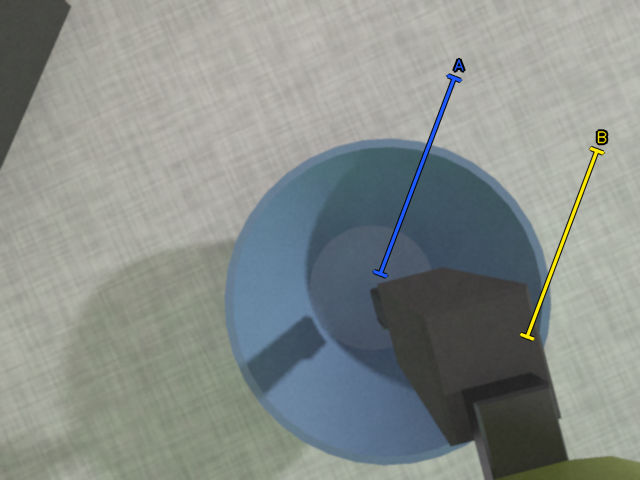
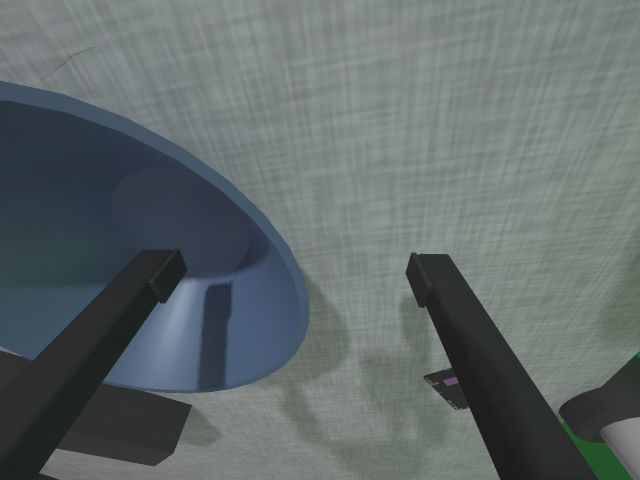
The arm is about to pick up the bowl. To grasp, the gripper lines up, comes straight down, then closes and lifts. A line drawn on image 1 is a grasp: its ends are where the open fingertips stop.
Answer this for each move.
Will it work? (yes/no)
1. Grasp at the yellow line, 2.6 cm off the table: no
